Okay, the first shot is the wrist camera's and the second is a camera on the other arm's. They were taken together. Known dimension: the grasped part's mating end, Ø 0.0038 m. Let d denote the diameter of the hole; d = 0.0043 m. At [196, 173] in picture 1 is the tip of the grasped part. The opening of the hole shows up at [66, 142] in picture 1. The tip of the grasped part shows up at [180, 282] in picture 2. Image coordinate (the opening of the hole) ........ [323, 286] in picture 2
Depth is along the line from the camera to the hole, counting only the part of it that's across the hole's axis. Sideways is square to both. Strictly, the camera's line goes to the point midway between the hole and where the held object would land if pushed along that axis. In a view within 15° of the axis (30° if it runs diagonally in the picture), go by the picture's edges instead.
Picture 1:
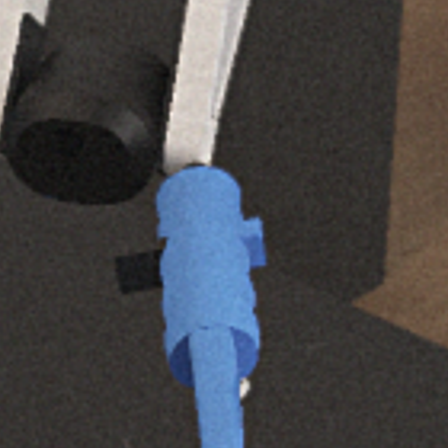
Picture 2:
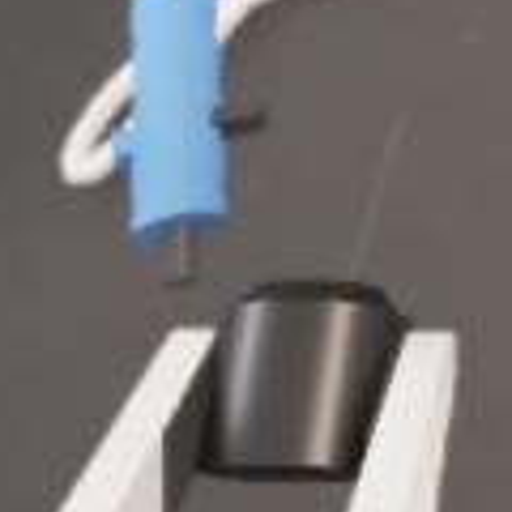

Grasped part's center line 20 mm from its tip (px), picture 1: [206, 278]
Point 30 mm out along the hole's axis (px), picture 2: [370, 2]
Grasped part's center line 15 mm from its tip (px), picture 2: [177, 139]
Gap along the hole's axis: 1 mm
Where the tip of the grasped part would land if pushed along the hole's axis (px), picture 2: [179, 290]
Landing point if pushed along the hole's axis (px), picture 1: [197, 170]
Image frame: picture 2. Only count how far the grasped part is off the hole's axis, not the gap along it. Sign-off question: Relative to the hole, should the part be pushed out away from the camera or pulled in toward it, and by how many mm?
In toward the camera, 6 mm
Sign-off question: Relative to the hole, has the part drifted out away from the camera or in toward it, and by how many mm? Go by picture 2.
Out away from the camera, 6 mm
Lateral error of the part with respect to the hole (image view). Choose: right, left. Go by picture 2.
Left
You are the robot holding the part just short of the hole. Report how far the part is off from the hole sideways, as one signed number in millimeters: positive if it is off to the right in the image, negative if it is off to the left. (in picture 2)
-15 mm
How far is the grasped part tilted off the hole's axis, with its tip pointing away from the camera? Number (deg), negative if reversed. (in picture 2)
-5.9
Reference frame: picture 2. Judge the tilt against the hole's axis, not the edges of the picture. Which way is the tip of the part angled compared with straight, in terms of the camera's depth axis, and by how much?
Toward the camera, 5.9°
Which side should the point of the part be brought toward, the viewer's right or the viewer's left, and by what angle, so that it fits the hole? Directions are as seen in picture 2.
The viewer's left, 14.7°
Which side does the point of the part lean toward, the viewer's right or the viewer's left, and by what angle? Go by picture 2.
The viewer's right, 14.7°
